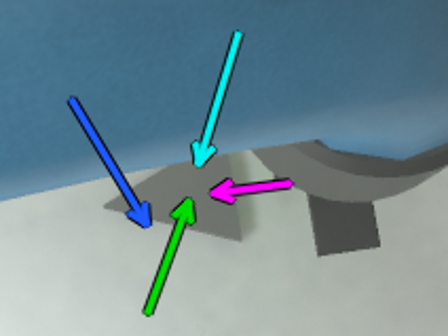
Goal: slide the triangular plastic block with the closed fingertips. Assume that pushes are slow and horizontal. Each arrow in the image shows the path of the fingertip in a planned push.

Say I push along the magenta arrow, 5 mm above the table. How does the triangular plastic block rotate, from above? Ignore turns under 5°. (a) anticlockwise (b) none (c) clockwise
b
